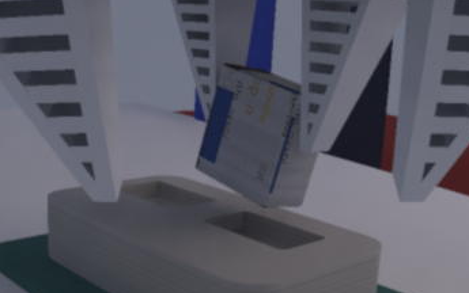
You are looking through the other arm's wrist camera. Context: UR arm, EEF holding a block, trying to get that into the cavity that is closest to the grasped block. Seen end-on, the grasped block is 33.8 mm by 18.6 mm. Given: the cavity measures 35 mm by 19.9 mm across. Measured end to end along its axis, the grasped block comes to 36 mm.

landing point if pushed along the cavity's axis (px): (245, 214)
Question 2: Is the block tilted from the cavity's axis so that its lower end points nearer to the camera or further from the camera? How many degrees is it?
1 degree further
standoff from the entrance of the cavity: 9 mm
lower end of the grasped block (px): (247, 187)
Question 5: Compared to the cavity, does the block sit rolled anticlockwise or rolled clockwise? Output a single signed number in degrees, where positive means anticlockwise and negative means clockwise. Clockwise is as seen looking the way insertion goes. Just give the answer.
0
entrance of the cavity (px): (262, 228)
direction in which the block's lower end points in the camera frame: [-0.27, 0.92, 0.28]
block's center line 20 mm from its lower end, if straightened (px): (250, 125)
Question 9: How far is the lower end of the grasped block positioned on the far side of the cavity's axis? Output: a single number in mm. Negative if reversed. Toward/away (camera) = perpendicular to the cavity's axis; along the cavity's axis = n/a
15
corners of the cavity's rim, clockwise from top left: (199, 219), (246, 210), (328, 238), (282, 250)
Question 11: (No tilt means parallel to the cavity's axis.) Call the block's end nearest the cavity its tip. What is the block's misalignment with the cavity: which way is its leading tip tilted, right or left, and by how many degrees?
Left, 12 degrees
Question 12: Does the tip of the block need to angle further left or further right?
Further right
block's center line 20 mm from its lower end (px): (264, 127)
